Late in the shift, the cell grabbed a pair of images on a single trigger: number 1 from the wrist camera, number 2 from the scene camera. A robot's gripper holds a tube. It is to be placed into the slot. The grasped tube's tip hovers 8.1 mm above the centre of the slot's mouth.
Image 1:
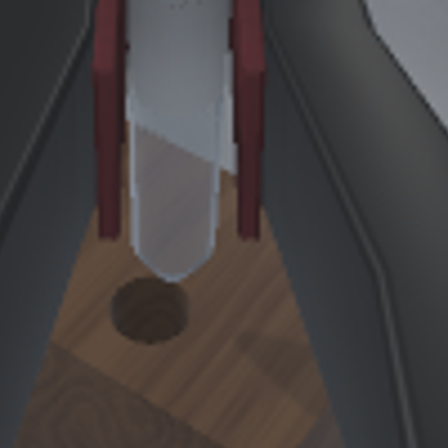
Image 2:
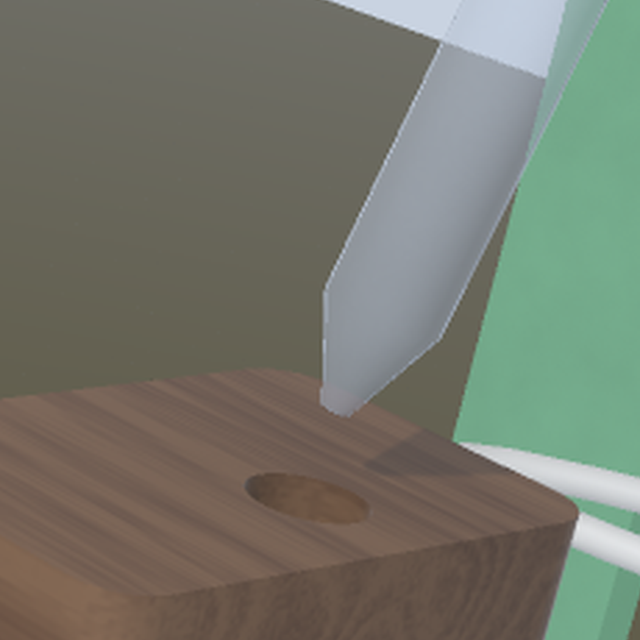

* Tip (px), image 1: [172, 274]
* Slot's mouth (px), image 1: [150, 309]
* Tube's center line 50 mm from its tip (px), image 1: [177, 59]
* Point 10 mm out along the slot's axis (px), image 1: [149, 262]
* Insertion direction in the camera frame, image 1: [0.00, 0.83, 0.56]
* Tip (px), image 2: [335, 408]
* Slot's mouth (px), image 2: [307, 498]
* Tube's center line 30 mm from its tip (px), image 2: [477, 117]
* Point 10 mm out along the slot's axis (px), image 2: [332, 398]
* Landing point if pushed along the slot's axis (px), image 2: [316, 488]
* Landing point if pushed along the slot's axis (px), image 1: [172, 311]
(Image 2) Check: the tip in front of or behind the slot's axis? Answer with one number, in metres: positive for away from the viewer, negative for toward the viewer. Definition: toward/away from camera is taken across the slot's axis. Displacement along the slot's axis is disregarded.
0.003
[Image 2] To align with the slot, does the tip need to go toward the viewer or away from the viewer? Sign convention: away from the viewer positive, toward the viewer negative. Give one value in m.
-0.003
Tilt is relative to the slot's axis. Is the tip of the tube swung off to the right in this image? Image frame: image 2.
No.
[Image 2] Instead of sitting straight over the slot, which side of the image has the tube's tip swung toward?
Left
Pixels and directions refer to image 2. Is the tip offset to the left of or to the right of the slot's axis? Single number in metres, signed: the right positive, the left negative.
0.001
